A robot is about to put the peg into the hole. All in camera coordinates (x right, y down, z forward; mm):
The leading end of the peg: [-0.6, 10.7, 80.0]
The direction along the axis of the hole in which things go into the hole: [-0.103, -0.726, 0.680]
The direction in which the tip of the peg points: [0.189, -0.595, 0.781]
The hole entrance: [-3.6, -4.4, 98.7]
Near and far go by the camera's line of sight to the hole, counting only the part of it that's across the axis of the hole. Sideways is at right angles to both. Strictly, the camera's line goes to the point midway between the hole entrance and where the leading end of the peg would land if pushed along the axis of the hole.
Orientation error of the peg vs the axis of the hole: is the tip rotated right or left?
Right

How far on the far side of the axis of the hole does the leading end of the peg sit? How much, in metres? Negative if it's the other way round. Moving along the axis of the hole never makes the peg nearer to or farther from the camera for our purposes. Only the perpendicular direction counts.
-0.0033

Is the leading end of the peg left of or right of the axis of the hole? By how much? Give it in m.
Right, 0.0007 m

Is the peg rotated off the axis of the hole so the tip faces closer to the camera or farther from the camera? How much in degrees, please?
Farther, 11 degrees
